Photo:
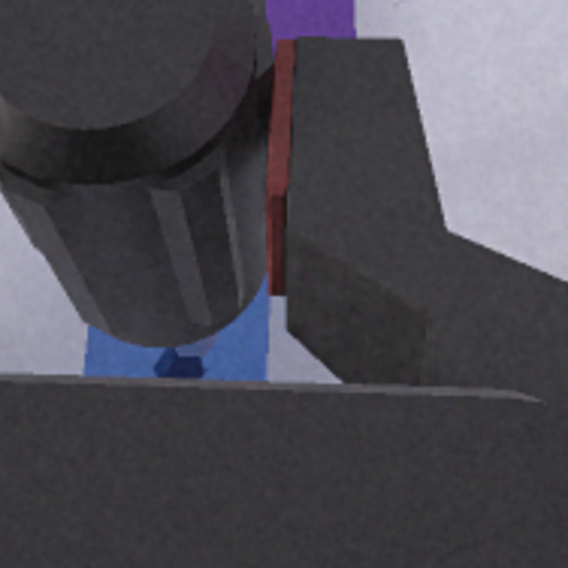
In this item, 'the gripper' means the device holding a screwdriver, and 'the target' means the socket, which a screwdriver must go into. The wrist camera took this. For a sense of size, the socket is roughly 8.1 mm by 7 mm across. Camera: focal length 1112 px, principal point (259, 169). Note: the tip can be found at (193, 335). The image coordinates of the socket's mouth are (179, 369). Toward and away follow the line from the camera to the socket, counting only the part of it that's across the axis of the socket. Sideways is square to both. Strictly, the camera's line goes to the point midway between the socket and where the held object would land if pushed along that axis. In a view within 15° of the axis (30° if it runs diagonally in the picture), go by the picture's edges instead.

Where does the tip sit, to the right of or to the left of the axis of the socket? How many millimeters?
3.4 mm right

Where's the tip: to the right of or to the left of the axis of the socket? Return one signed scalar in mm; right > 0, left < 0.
3.4

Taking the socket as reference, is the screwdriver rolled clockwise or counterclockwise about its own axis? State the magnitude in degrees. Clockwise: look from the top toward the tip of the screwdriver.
0 deg

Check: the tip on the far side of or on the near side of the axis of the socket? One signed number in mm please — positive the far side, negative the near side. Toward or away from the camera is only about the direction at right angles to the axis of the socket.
0.9

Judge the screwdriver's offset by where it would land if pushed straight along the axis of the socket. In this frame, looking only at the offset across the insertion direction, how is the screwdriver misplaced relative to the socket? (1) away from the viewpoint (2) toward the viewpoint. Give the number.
1
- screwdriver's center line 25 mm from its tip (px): (174, 275)
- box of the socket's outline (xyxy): [154, 345, 205, 392]
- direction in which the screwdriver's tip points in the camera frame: [0.04, 0.42, 0.90]
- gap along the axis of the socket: 10.2 mm
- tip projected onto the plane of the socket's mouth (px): (199, 355)
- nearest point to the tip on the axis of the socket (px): (172, 349)
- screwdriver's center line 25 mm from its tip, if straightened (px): (174, 275)
